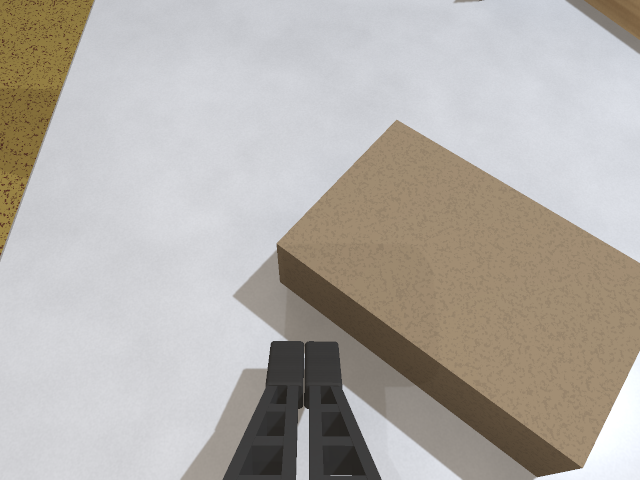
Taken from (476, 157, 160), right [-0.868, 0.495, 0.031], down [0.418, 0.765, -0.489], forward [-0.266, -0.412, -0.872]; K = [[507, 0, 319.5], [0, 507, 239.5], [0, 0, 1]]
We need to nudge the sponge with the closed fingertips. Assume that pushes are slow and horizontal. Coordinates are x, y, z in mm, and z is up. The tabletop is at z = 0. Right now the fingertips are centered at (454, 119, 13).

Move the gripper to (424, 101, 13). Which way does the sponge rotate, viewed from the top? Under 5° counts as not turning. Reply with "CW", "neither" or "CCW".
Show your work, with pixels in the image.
The push goes from (304, 352) to (357, 261).
In the image, it goes mostly up.
The center of mass is at (460, 282).
The push's line passes left of the center of mass.
Pushing up, left of the center of mass, turns it clockwise.
Answer: CW
